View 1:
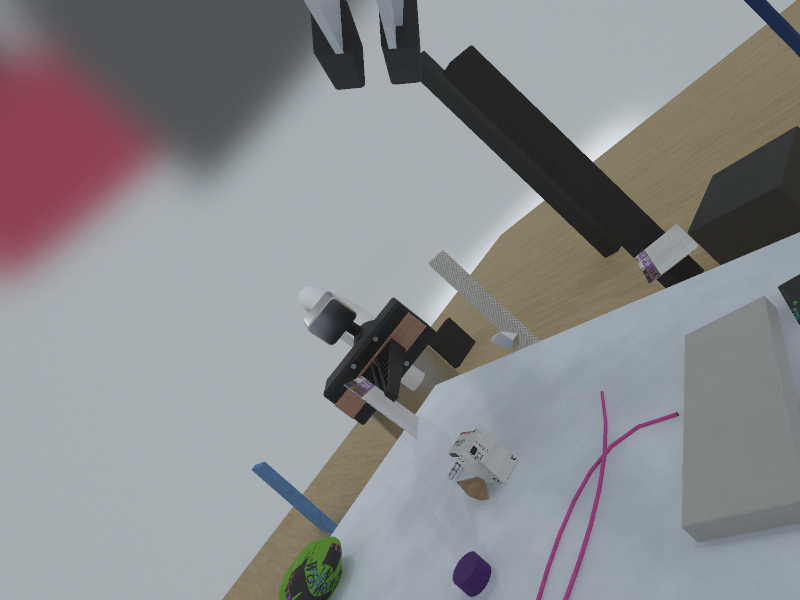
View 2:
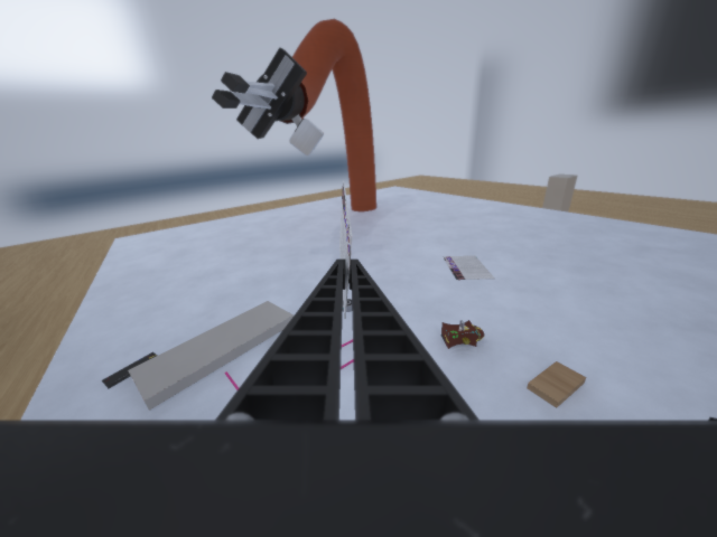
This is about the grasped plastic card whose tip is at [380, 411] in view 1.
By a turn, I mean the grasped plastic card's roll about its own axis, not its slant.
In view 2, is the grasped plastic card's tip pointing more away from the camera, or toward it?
away
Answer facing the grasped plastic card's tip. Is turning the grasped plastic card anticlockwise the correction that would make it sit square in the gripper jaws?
no
